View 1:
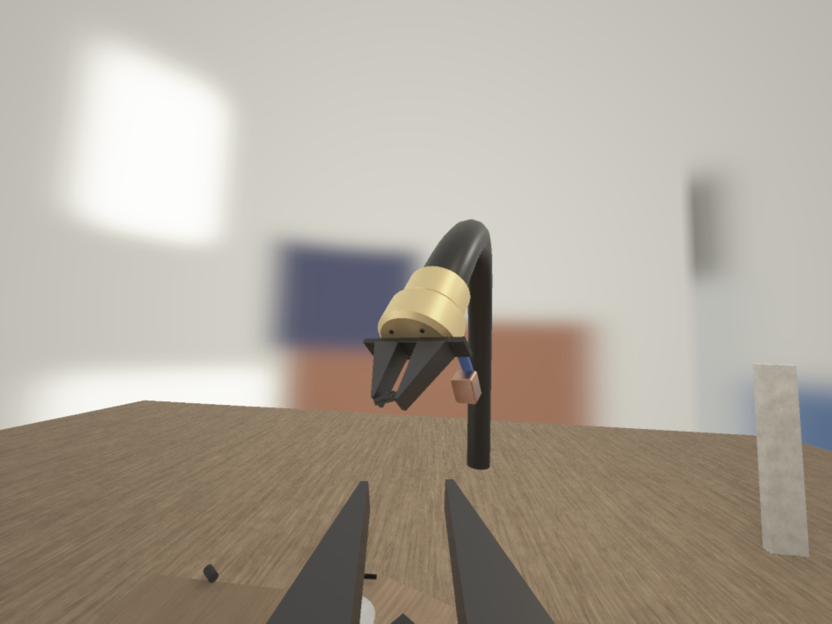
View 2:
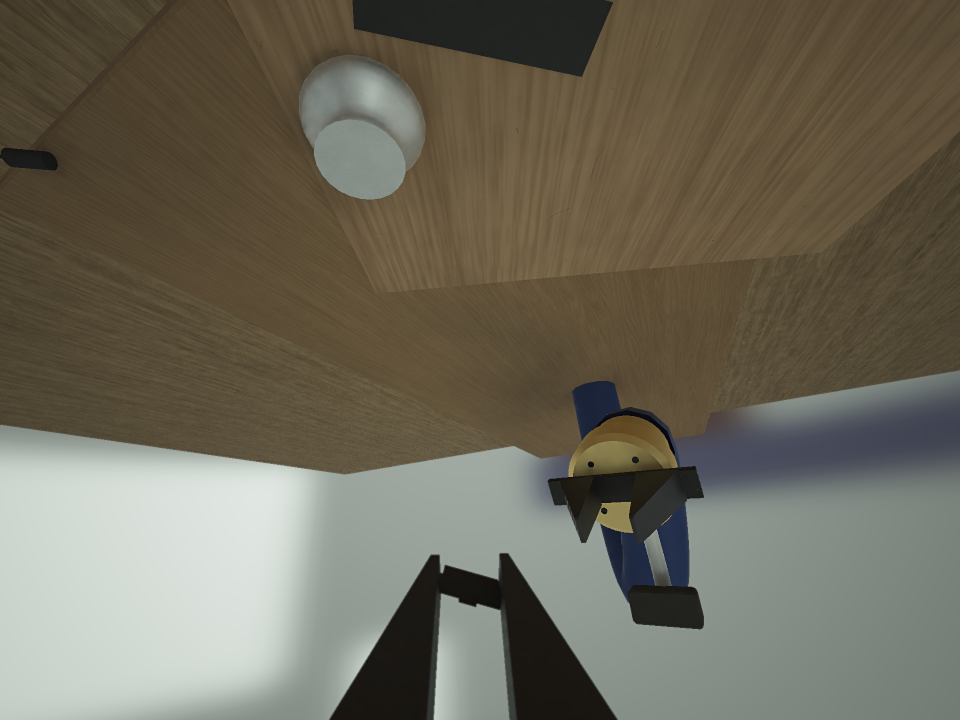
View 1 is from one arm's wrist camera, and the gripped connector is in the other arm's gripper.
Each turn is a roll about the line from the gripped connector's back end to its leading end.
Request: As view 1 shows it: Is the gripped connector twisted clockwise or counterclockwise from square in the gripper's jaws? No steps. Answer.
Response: counterclockwise
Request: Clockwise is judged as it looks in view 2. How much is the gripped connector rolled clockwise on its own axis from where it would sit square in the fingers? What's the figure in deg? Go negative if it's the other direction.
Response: 15
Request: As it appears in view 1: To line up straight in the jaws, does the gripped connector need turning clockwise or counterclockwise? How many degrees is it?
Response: clockwise, 15 degrees
